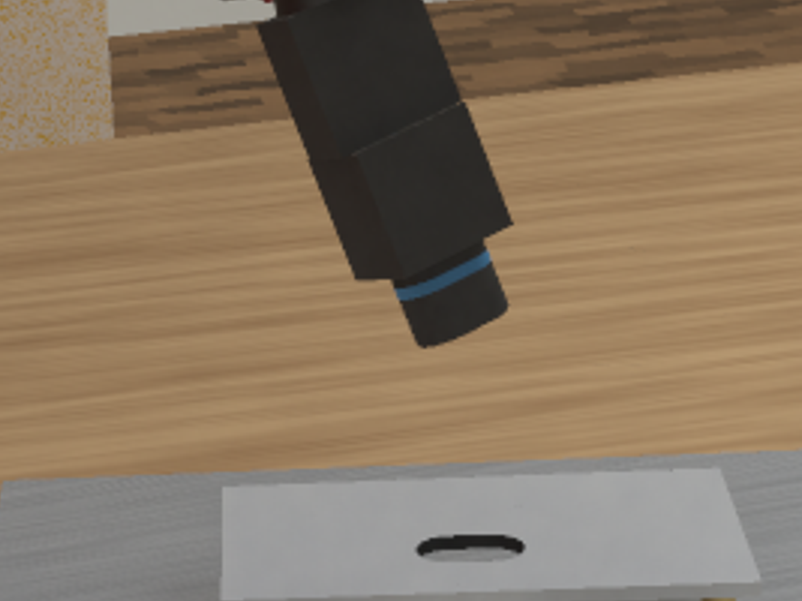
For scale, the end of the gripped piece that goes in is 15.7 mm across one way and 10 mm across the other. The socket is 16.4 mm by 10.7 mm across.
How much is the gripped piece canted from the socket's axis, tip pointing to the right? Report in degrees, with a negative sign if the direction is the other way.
+19
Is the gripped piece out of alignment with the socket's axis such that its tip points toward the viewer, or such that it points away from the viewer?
Toward
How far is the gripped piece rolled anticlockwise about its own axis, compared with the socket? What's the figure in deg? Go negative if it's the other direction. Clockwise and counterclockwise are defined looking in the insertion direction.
+30
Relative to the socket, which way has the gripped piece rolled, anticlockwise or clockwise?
Anticlockwise
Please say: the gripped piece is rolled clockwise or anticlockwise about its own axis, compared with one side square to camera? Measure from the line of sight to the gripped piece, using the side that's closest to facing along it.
Anticlockwise
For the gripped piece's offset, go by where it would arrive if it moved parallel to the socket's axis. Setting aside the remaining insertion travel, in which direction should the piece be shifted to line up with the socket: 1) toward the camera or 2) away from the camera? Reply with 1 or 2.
1
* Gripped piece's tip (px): (463, 327)
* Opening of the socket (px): (470, 548)
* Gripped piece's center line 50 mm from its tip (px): (342, 20)
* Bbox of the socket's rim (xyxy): [416, 534, 525, 562]
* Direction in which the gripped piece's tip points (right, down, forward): [0.38, 0.92, 0.12]
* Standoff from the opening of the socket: 32 mm
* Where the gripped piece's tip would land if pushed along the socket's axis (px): (469, 526)
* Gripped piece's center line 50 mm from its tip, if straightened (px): (454, 3)
